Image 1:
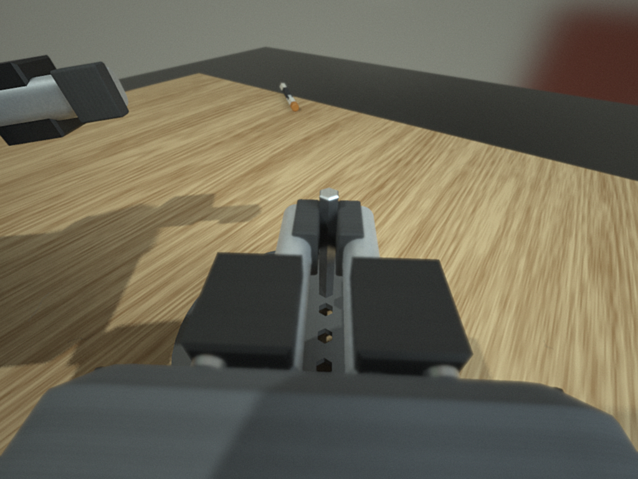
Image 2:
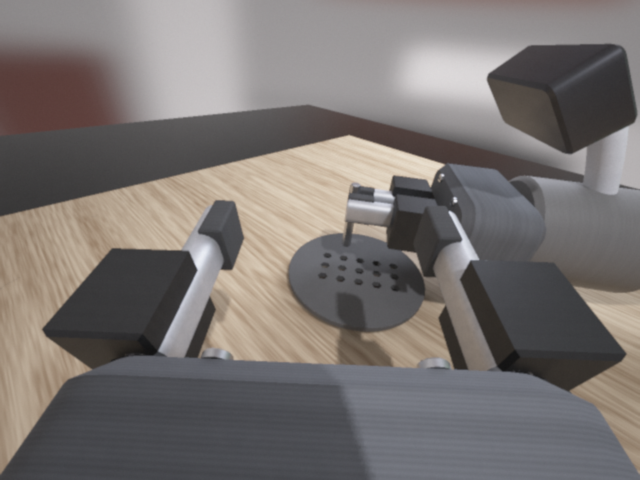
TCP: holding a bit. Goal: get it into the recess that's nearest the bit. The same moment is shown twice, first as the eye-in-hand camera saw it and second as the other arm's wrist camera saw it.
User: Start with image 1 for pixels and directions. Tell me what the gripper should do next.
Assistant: It's lined up and straight, so slide it straight in.
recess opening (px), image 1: (325, 309)
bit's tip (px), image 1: (326, 292)
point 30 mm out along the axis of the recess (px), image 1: (327, 262)
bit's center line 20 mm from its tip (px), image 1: (327, 258)
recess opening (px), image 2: (343, 258)
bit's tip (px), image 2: (345, 244)
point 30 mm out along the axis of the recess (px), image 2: (349, 224)
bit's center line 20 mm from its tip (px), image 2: (349, 221)
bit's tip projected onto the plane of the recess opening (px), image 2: (343, 258)
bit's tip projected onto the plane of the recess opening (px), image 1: (325, 309)
